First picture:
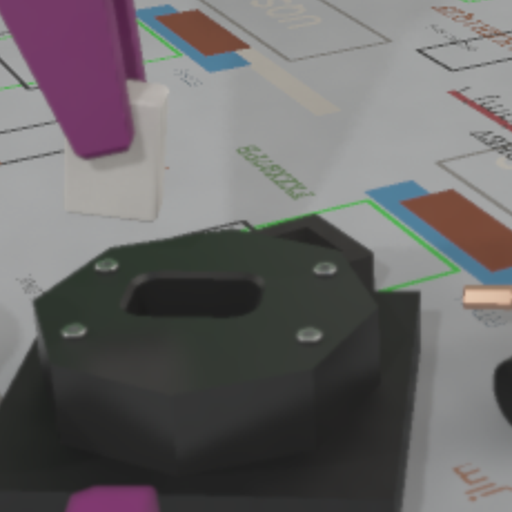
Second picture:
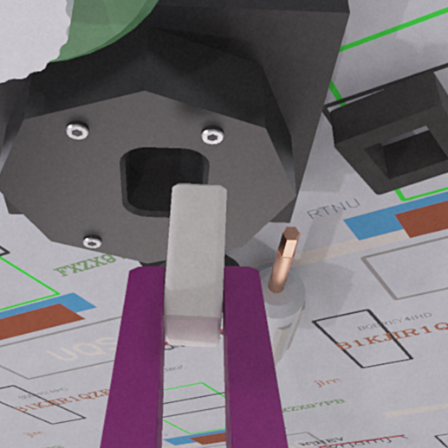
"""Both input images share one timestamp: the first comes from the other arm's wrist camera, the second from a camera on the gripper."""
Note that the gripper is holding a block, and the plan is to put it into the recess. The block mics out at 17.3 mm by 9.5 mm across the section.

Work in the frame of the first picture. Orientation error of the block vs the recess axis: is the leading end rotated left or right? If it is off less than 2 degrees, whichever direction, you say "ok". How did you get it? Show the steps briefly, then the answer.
Leading end at (113, 207)
10 mm back along its center line: (115, 159)
If it were straight, that would be at (108, 157)
The difference has a component of 6.9 px right
At about 5.52 px/mm, that's 6.9 / 5.52 = 1.3 mm
Its rear end leans asin(1.3 / 10) = 7° that way, so its leading end points left
So: Left
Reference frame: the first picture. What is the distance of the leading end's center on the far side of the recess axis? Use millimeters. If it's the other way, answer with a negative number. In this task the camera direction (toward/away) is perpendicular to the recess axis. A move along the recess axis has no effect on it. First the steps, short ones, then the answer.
The first picture: leading end at (113, 207), recess at (193, 293)
The second picture: leading end at (199, 204), recess at (164, 184)
Let g be the gap along the axis, d the offset away from the first picture's camera, and s the offset to the right in the first picture
s ≈ -13.2 mm
In the first picture it looks 17.4 mm out along the axis: 0.89 g + 0.46 d + 0.01 s = 17.4
In the second picture it looks 6.6 mm across the axis (right is positive): 0.97 d + 0.25 s = 6.6
Solving: g = 14.4 mm, d = 10.2 mm
So: 10.2
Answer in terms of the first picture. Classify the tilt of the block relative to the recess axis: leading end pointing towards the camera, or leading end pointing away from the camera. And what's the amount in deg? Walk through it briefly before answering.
If it were straight, the block would be seen about 66° from end-on
It's seen about 62° from end-on
Its rear end leans 66 - 62 = 4° towards the camera, so its leading end points away from the camera
So: Away, 4 degrees
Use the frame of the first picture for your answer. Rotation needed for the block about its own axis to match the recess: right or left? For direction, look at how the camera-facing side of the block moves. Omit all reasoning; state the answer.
Left
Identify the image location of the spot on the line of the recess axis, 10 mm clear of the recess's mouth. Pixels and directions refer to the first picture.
(189, 245)
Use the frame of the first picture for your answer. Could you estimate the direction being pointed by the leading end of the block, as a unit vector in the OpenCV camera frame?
[-0.13, 0.86, 0.50]
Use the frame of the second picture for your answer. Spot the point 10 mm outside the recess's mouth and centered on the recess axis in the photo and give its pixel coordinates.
(162, 225)
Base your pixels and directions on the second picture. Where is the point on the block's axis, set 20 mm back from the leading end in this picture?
(193, 309)
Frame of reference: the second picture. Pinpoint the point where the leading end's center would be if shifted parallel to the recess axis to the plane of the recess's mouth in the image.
(200, 142)
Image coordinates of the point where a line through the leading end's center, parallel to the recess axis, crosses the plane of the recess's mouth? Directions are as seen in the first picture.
(121, 275)
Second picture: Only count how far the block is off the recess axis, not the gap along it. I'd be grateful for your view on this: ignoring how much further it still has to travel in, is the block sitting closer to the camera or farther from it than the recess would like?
closer
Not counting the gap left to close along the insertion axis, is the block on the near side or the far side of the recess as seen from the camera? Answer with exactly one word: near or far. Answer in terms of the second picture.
near
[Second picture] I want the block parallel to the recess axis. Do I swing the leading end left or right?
Left
